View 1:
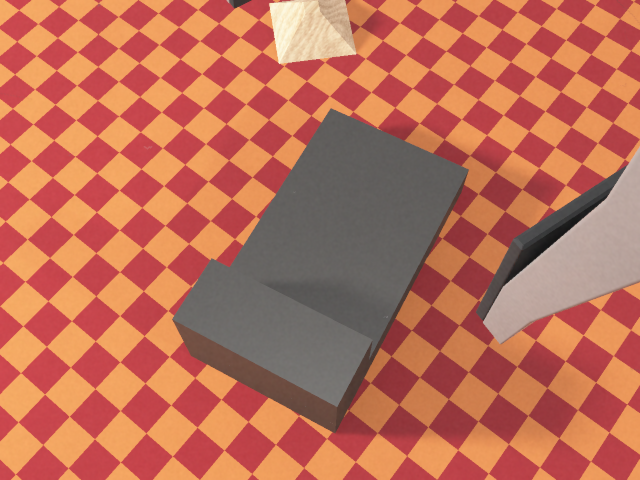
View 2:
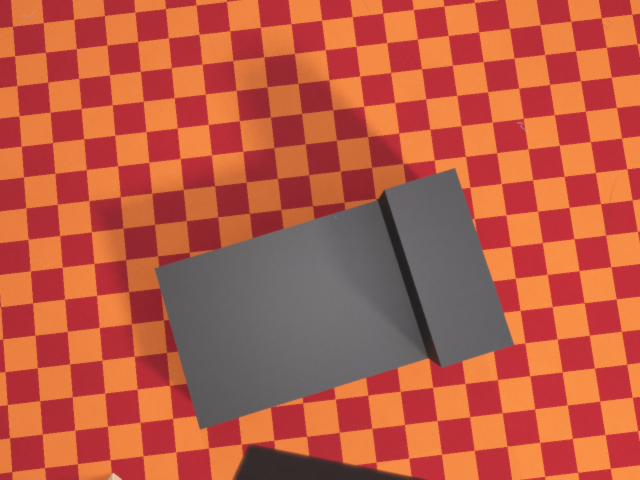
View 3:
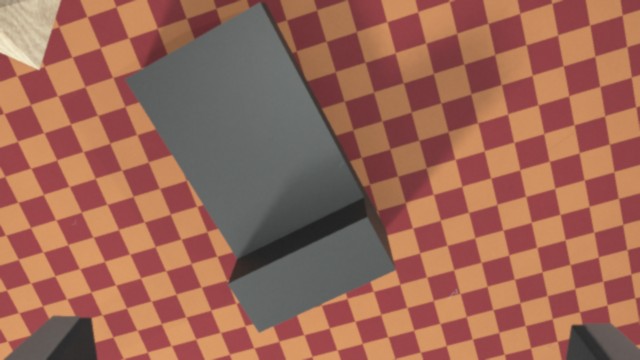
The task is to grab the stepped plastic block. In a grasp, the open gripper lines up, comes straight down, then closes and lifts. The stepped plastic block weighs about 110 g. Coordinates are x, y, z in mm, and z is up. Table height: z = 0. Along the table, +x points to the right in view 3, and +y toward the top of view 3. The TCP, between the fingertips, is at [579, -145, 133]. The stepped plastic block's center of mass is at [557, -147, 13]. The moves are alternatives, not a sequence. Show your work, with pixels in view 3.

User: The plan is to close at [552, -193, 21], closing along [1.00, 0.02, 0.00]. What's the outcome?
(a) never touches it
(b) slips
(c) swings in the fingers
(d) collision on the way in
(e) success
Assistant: Open fingertips: [160, 299] and [363, 296]
Their height above the table: 21 mm
Way in: clear.
The fingers overlap it by 17 mm from their tips.
They meet a corner or a slope.
That's too steep for friction to hold.
Answer: b

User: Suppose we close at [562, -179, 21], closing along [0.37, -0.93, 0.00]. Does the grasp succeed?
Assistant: Open fingertips: [244, 172] and [324, 349]
Their height above the table: 21 mm
Way in: clear.
The fingers overlap it by 17 mm from their tips.
Width at the pads: 24 mm
Once gripped, the pads press on it head-on.
Weight: about 110 g
Center of mass: [275, 181], 33 mm horizontally from the middle of where it's gripped
The pads can hold that.
Answer: Yes.

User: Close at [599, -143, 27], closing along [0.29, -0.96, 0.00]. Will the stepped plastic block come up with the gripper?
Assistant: Open fingertips: [356, 75] and [414, 281]
Their height above the table: 27 mm
Way in: clear.
The fingers overlap it by 11 mm from their tips.
They only catch its edge, so the first finger pushes it aside.
Answer: No

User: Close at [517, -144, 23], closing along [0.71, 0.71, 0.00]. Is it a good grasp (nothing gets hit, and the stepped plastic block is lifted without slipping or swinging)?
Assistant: Open fingertips: [95, 252] and [236, 105]
Their height above the table: 23 mm
Way in: clear.
Between the pads: nothing. They close 5 mm short of it.
Answer: No

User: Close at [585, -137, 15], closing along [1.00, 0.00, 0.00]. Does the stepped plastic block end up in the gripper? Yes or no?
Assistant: Open fingertips: [241, 157] and [456, 159]
Their height above the table: 15 mm
Way in: a finger hits the stepped plastic block at [237, 187].
Answer: No
